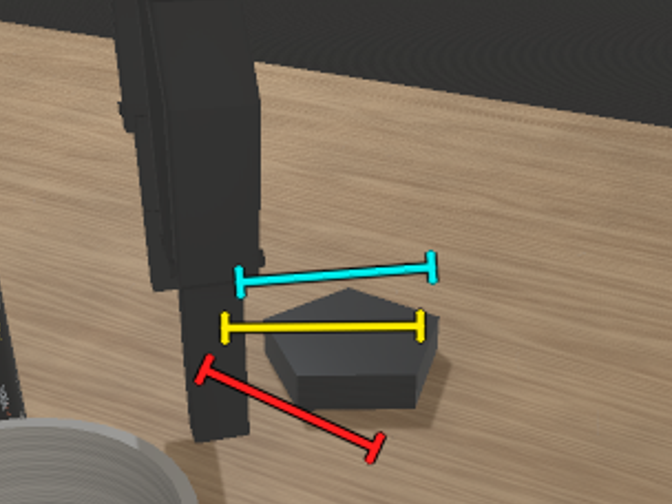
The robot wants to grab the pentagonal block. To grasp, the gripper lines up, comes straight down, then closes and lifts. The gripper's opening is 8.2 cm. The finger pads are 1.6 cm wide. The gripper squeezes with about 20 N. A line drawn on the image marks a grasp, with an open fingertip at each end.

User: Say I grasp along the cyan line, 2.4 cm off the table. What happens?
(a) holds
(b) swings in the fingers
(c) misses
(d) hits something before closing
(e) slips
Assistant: c
